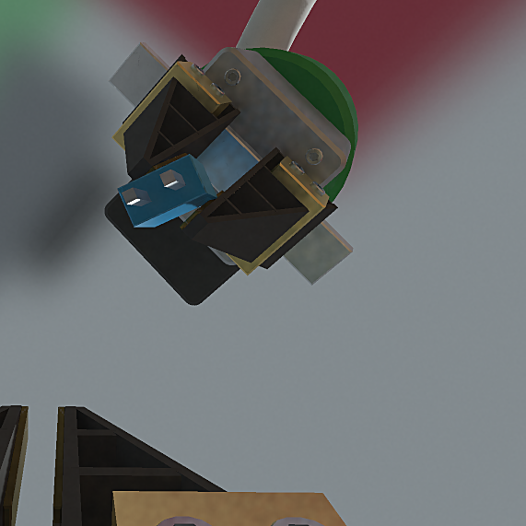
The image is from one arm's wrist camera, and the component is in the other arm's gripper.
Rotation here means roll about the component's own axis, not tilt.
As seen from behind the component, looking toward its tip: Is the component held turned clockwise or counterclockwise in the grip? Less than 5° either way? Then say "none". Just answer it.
Counterclockwise
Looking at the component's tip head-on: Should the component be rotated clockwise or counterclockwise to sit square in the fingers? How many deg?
Counterclockwise, 20.0°
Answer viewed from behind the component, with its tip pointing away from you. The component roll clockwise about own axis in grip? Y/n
No
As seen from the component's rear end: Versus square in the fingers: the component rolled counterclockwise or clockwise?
Counterclockwise
